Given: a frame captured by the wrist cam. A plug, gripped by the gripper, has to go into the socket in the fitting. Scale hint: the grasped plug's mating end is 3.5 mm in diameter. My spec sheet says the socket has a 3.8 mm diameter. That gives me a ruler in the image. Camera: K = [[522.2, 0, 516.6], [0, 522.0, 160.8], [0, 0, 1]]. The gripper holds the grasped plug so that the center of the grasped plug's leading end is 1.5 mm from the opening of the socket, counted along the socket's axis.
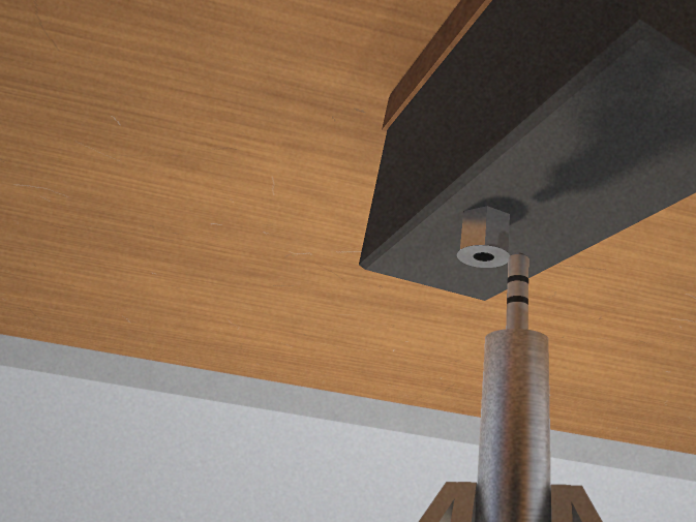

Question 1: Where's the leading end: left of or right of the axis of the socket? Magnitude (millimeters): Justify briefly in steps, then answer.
Leading end at (518, 256), socket at (483, 256)
Gap along the axis ≈ 1.5 mm
Pushed straight in, it lands at (518, 247)
Its miss has a component of 34.5 px right
Scale that way ≈ 5.72 px/mm
Offset = 34.5 / 5.72 = 6.0 mm
So: Right, 6.0 mm
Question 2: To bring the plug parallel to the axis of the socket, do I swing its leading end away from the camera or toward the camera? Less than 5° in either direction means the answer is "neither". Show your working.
If it were straight, the plug would be seen about 66° from end-on
It's seen about 64° from end-on
Its back end leans 66 - 64 = 2° toward the camera, so its leading end points away from the camera
So: neither
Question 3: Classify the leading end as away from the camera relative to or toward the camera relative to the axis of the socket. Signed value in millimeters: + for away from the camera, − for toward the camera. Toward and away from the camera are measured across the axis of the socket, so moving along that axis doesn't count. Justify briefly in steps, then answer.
Leading end at (518, 256), socket at (483, 256)
Gap along the axis ≈ 1.5 mm
Pushed straight in, it lands at (518, 247)
Its miss has a component of 10.3 px toward the camera
Scale that way ≈ 2.43 px/mm
Offset = 10.3 / 2.43 = 4.2 mm
So: -4.2
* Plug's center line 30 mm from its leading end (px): (514, 457)
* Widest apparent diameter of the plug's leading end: 14 px
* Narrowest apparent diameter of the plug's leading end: 6 px
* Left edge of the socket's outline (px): (473, 256)
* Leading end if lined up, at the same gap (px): (483, 264)
